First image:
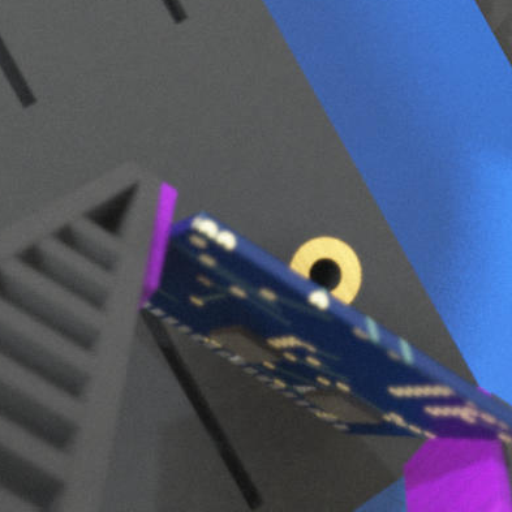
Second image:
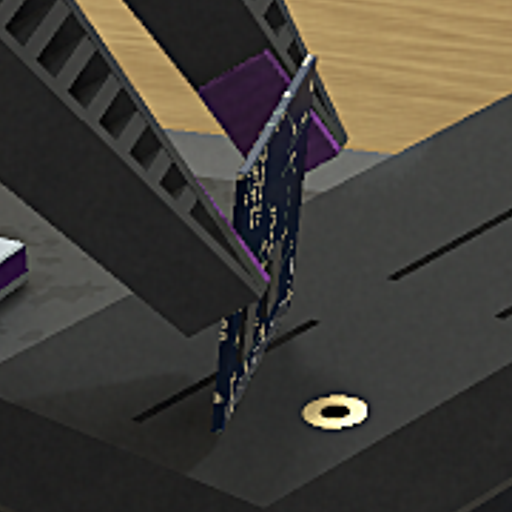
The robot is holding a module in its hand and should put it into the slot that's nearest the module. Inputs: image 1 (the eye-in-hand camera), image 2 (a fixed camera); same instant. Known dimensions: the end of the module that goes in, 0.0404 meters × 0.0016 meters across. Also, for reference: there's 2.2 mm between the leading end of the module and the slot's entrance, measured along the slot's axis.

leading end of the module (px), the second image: (251, 367)

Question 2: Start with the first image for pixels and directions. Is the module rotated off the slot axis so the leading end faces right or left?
left
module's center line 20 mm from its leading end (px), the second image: (263, 255)

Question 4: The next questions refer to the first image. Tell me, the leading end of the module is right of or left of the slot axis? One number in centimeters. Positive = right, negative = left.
0.48
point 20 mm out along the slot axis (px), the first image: (214, 387)
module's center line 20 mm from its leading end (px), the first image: (278, 340)

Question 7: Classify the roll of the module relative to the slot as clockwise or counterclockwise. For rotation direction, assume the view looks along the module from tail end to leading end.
counterclockwise

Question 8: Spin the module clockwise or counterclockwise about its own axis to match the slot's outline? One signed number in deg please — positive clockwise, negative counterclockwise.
28
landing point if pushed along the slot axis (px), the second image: (252, 380)

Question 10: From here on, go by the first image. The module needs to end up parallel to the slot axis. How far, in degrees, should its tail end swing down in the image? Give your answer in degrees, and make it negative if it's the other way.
7

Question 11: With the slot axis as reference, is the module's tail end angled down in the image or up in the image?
up

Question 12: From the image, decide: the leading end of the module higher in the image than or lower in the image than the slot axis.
higher

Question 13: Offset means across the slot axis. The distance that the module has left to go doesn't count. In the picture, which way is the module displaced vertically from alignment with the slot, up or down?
Up
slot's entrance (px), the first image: (179, 368)
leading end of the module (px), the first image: (220, 347)
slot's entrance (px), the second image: (227, 370)
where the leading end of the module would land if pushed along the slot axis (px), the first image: (216, 346)
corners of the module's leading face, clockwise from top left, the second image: (279, 304), (289, 306), (221, 434), (211, 432)

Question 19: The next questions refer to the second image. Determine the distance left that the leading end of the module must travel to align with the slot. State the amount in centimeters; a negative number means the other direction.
0.37

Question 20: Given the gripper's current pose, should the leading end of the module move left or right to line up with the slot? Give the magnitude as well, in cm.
0.37 cm left
